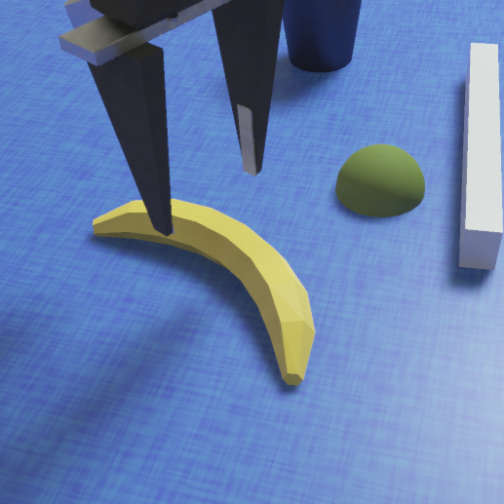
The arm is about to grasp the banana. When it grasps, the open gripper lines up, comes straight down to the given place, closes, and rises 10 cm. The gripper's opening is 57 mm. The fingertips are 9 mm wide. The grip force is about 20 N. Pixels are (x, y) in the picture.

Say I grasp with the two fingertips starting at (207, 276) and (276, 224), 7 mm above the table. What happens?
It's held firmly, and lifts cleanly.
